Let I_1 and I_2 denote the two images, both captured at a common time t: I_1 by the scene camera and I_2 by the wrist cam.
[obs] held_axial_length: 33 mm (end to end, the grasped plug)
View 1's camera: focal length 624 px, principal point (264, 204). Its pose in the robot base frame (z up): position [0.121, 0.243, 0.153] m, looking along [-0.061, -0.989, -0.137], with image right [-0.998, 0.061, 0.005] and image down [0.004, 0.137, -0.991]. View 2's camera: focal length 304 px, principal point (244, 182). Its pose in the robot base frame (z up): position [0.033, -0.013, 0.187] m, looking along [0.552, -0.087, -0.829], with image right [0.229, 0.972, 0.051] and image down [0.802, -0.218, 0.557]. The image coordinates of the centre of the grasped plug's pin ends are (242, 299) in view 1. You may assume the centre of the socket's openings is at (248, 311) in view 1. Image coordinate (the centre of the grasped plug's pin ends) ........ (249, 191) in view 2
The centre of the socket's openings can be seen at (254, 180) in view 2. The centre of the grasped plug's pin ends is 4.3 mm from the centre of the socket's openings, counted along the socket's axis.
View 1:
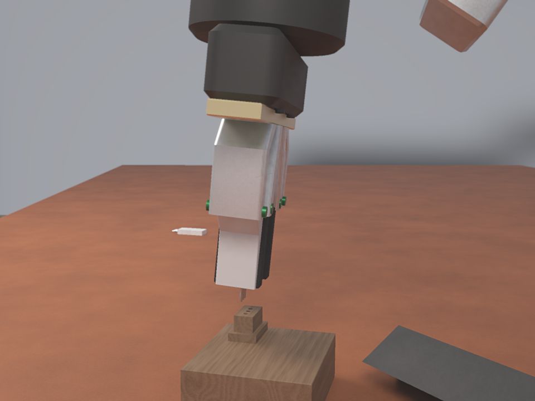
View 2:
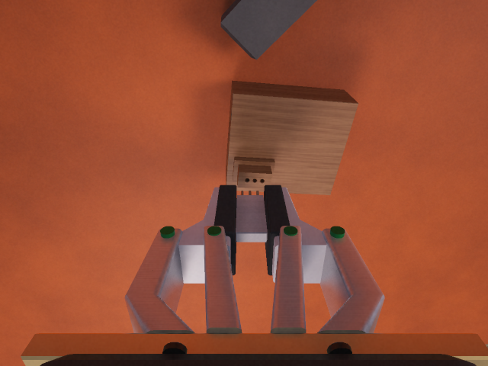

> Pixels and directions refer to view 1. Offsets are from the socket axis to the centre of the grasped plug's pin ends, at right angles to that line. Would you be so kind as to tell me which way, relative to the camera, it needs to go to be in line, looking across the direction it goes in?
Toward the camera
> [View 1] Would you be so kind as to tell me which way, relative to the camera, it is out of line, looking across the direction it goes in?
Away from the camera
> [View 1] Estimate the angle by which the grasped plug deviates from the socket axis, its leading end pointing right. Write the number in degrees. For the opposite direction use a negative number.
-6
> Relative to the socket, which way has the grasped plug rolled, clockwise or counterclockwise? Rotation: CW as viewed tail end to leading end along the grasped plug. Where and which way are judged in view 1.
counterclockwise
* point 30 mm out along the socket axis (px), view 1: (248, 243)
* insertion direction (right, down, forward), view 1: [0.00, 0.99, 0.14]
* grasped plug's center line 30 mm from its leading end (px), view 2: (251, 232)
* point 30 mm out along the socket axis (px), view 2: (260, 223)
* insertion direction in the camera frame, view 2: [-0.05, -0.56, 0.83]
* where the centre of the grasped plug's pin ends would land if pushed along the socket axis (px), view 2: (249, 186)
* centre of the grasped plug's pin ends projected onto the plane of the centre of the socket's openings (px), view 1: (242, 308)
